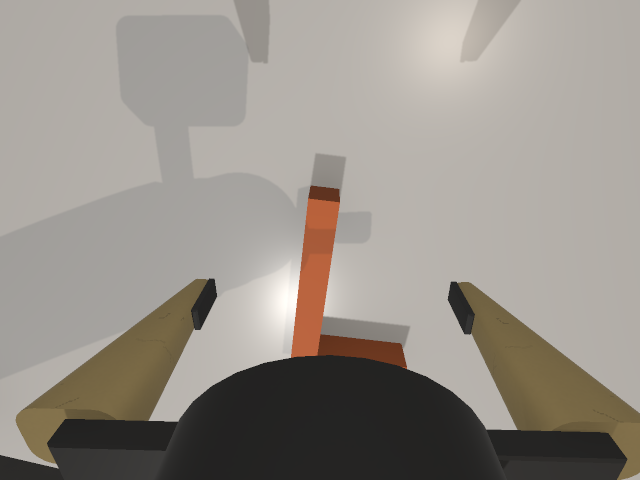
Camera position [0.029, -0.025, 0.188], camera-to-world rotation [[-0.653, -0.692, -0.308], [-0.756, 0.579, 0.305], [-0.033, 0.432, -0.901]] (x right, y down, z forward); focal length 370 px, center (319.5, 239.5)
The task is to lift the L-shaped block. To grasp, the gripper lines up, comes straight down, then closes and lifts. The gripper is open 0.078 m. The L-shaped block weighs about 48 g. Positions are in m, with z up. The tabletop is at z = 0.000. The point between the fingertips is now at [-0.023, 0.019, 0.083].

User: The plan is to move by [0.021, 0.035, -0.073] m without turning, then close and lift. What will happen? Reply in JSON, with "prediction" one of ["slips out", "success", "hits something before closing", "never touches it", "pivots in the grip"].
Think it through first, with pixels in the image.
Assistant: Open fingertips: [181, 221] and [329, 222]
Their height above the table: 0.010 m
Way in: a finger hits the L-shaped block at [332, 224].
Answer: {"prediction": "hits something before closing"}
